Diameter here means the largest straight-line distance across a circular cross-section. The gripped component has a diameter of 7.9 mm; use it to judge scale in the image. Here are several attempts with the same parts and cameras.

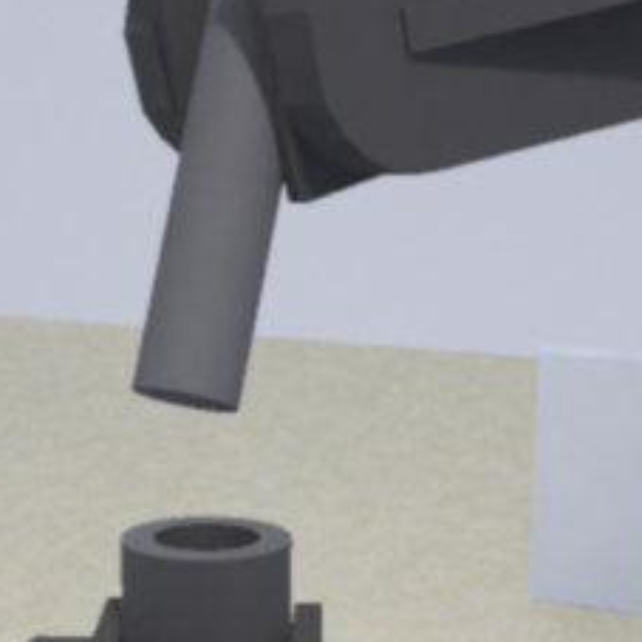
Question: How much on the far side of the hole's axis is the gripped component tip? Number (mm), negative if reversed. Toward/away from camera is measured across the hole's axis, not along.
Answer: -1.2
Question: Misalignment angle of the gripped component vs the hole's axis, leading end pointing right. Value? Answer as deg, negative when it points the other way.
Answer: -11
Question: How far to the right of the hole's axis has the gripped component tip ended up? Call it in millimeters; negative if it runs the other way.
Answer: -1.6
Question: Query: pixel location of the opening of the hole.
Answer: x=206, y=536
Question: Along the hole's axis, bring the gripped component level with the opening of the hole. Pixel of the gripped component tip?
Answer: x=185, y=540

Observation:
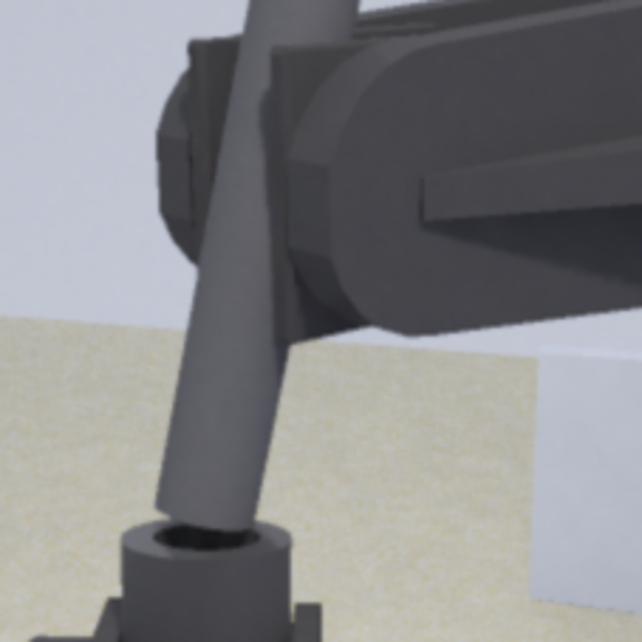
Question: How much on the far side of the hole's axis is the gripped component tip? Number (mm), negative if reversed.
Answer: 3.4
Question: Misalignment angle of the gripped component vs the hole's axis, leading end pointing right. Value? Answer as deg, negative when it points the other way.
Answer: -11
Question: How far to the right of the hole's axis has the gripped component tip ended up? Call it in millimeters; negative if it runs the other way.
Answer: -0.2
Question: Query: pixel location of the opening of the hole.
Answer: x=206, y=536
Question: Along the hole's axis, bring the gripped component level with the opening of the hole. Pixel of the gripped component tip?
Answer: x=204, y=525

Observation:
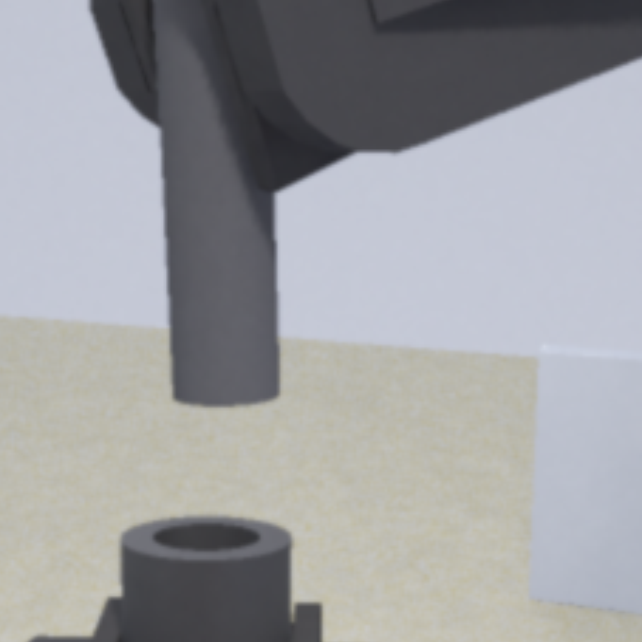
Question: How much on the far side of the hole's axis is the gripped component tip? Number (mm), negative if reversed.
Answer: -0.2
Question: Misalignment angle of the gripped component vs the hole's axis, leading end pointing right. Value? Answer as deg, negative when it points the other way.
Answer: 2
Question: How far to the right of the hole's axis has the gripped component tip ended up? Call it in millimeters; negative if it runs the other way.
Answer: 1.5
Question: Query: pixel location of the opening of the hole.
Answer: x=206, y=536
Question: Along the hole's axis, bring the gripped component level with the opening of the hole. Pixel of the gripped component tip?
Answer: x=226, y=537

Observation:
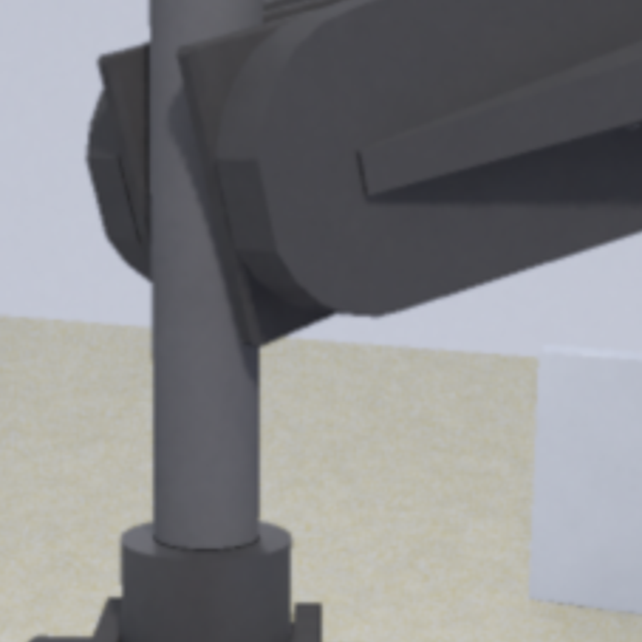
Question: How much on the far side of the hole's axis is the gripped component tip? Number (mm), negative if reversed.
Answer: 0.0
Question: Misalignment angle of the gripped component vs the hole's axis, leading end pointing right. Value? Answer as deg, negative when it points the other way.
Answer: 0
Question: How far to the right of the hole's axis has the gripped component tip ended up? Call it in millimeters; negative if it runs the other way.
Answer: 0.0
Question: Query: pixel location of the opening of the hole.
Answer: x=206, y=536
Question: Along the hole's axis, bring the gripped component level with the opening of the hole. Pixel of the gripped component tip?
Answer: x=206, y=536

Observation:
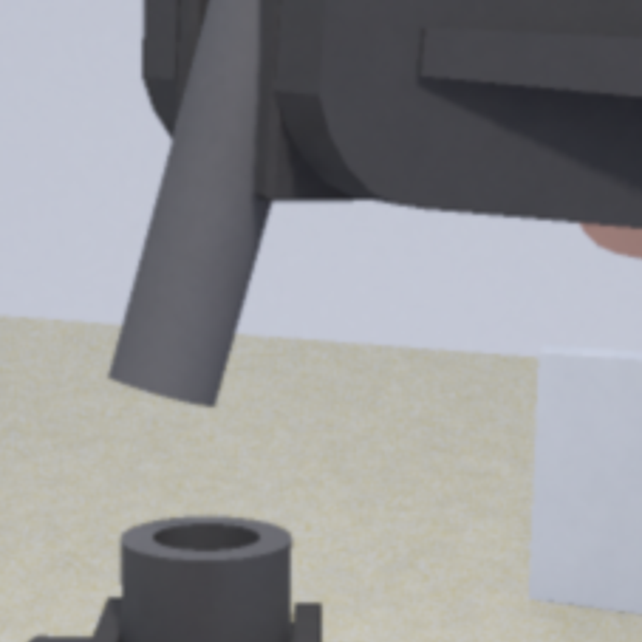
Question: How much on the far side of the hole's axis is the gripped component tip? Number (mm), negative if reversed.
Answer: -2.4
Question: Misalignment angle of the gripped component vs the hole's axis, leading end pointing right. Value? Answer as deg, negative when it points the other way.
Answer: -16
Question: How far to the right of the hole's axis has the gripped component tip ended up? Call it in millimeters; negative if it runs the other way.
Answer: -3.2
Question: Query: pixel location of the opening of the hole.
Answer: x=206, y=536
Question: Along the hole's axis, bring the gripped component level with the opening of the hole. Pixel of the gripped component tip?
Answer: x=163, y=545

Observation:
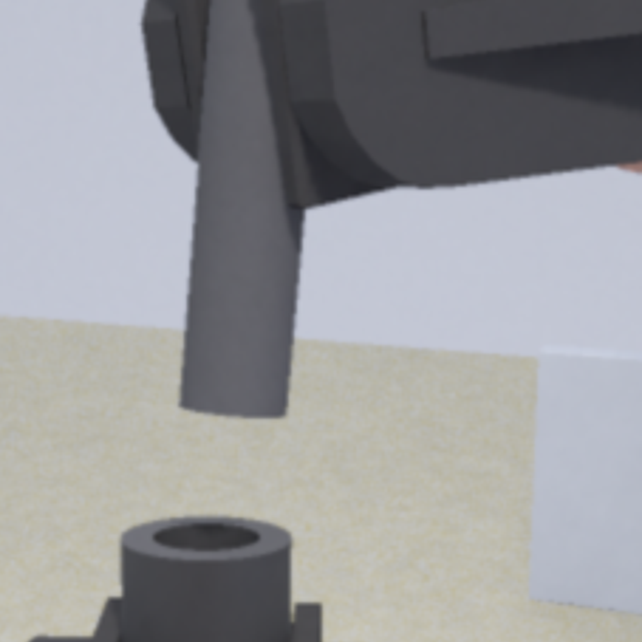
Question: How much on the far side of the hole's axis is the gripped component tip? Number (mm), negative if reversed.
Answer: -1.0
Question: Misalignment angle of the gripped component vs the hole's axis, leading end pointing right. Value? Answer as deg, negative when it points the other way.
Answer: -5
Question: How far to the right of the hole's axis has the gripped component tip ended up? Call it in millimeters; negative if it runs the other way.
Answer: 1.9
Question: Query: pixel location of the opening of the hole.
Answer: x=206, y=536
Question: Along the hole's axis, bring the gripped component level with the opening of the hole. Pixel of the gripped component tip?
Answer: x=232, y=540

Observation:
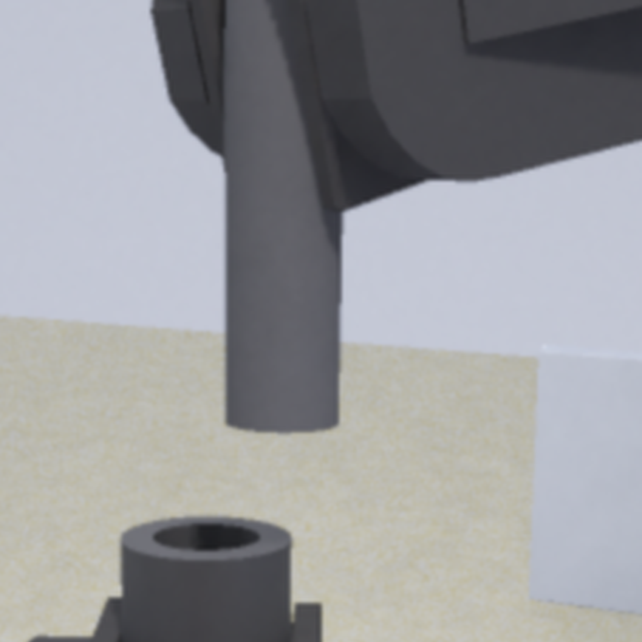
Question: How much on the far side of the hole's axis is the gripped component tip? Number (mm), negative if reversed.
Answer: -6.4
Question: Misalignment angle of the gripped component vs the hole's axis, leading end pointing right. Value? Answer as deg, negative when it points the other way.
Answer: 0
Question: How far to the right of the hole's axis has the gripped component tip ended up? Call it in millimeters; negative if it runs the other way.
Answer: 5.3
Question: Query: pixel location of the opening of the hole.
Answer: x=206, y=536
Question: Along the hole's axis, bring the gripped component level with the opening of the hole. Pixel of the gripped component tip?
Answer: x=280, y=560
